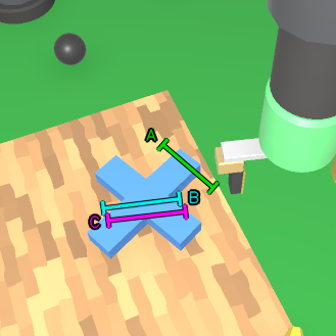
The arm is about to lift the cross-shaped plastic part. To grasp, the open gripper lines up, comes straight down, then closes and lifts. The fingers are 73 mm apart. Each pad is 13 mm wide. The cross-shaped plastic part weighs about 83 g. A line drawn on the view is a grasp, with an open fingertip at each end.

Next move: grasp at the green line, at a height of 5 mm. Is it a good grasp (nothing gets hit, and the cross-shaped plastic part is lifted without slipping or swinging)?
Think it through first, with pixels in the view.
Open fingertips: (162, 144) and (213, 187)
Way in: clear.
The fingers overlap it by 10 mm from their tips.
Width at the pads: 28 mm
Once gripped, the pads press on it head-on.
Weight: about 83 g
Center of mass: (147, 200), 58 mm horizontally from the middle of where it's gripped
The pads can hold that.
Answer: Yes
